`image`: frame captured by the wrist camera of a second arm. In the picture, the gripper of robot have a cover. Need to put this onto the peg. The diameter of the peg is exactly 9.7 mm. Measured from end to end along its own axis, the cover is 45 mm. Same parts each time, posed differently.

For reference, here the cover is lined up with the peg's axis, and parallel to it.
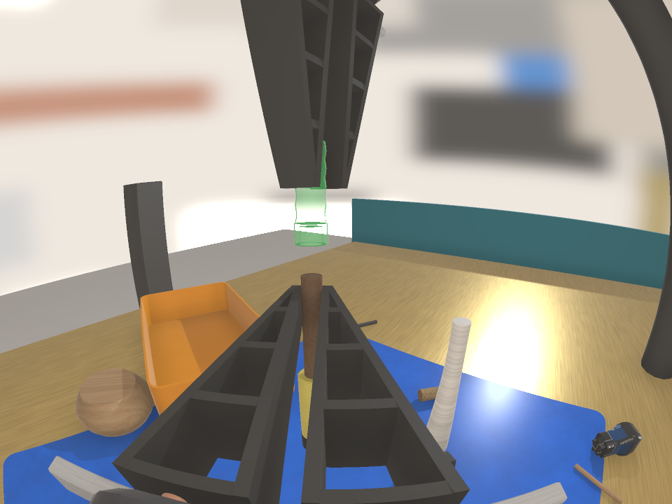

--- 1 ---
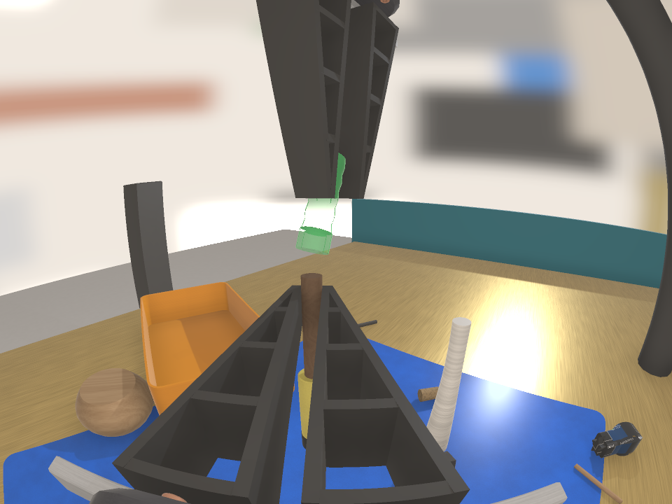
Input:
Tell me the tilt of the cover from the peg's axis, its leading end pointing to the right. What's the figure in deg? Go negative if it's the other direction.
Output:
-12
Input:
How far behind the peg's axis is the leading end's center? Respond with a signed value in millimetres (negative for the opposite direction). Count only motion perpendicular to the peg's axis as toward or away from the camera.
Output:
-1.4
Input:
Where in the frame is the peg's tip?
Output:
[311, 275]

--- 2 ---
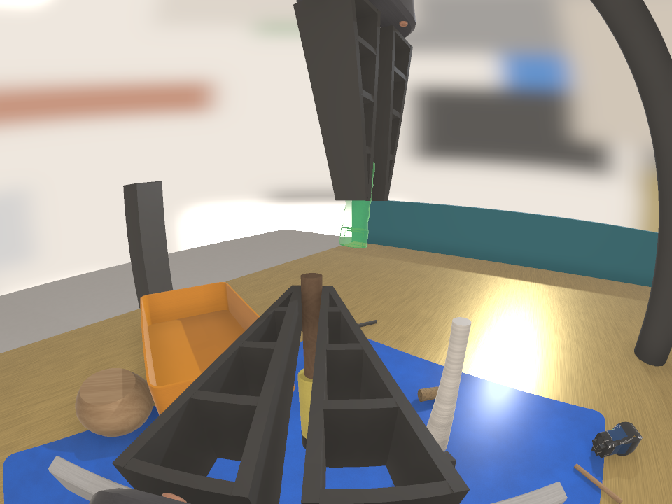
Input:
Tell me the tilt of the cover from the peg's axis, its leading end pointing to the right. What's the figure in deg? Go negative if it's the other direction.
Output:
-7
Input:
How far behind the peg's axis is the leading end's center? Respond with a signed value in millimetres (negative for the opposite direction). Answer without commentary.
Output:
+28.4
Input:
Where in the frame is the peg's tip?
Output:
[311, 275]

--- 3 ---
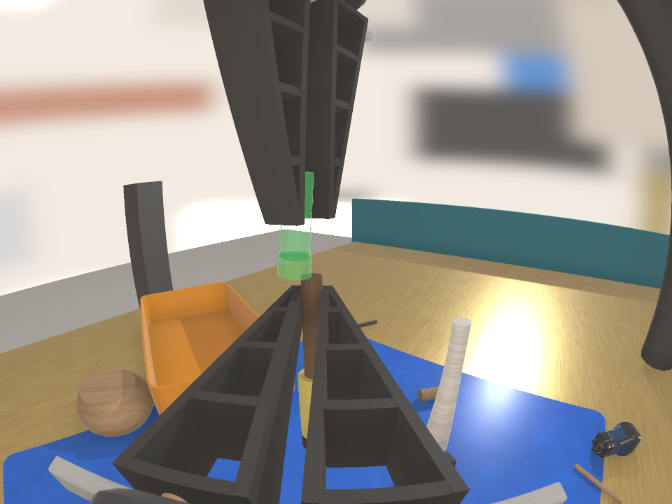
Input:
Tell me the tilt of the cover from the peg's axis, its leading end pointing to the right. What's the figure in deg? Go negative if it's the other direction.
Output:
-3
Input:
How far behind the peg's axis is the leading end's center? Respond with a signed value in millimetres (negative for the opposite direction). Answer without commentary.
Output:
-2.7
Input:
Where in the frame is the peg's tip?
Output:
[311, 275]

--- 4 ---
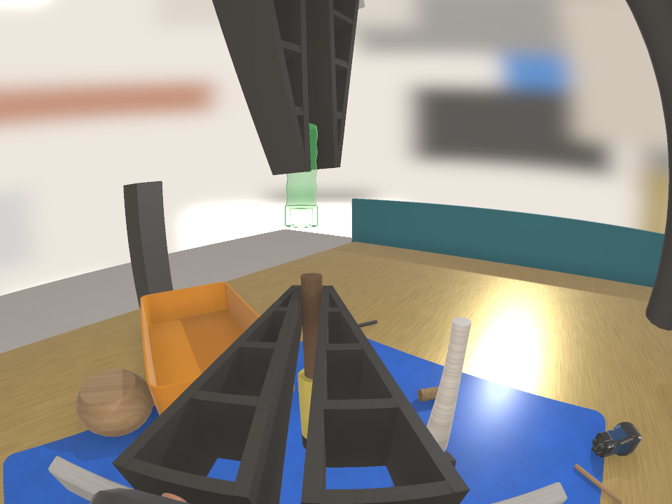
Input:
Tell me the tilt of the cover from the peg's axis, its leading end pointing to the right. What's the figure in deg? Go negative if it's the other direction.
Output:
-1
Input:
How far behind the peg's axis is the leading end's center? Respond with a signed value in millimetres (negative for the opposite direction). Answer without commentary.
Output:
+3.4
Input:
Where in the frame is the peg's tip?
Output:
[311, 275]

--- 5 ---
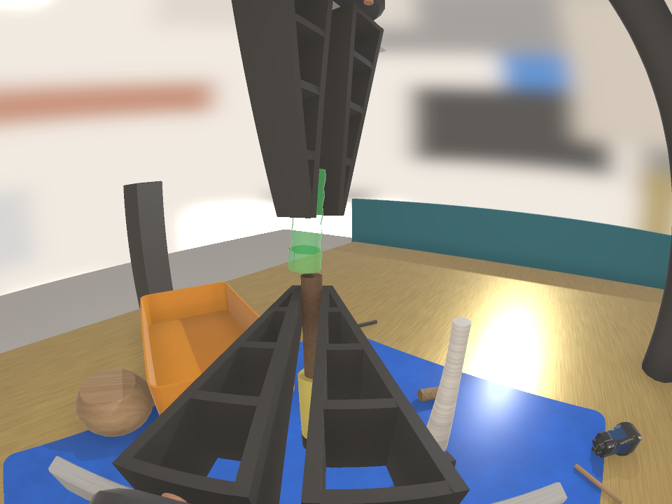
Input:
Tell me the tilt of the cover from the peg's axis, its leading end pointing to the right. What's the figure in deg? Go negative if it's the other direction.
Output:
-4
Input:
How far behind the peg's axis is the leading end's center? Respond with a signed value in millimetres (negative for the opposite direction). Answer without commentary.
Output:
+2.3
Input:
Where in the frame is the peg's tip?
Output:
[311, 275]
